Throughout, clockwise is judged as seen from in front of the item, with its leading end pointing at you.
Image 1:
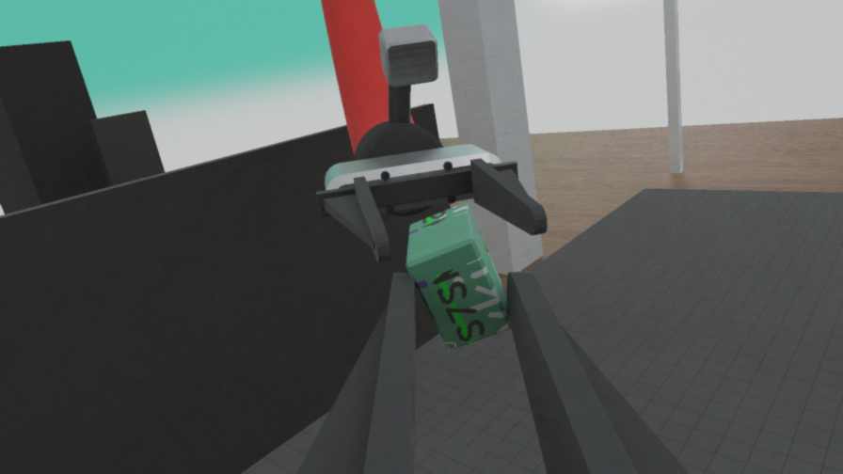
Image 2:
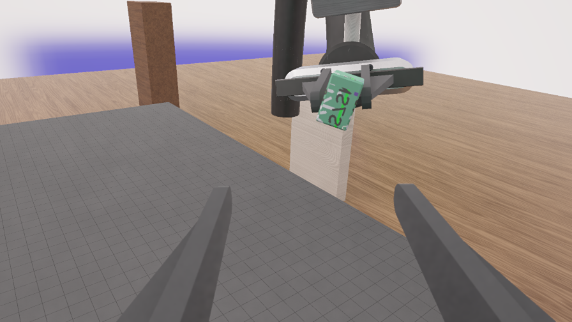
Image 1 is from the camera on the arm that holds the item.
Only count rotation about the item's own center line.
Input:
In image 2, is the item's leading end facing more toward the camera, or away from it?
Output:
Toward

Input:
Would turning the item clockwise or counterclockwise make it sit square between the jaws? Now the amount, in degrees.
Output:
Counterclockwise, 23 deg
